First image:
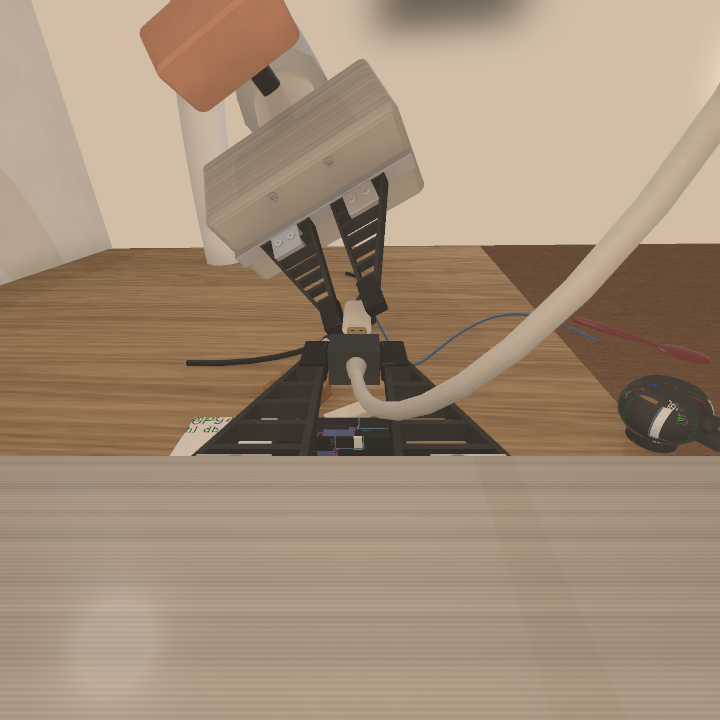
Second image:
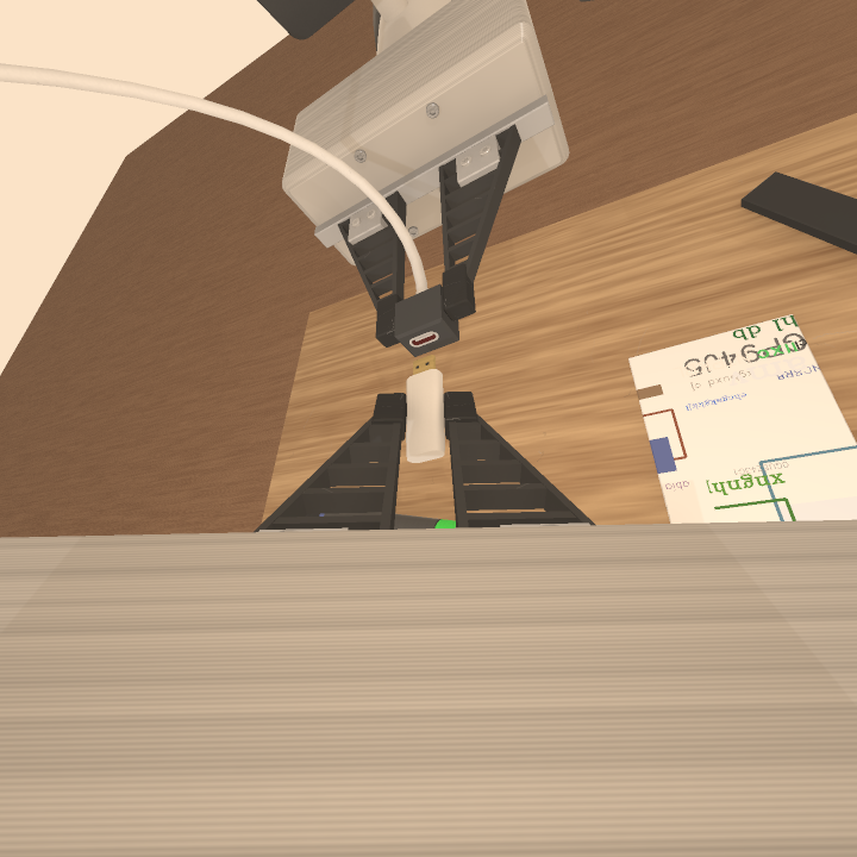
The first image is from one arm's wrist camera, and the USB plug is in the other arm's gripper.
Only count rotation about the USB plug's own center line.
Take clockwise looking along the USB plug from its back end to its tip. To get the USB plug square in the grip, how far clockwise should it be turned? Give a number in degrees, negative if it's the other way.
+29
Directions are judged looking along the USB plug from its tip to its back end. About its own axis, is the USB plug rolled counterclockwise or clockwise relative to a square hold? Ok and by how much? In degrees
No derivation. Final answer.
29 deg clockwise
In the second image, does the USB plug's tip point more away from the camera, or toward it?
away
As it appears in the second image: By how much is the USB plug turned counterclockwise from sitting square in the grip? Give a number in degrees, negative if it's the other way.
+29
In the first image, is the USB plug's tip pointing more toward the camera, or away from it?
toward
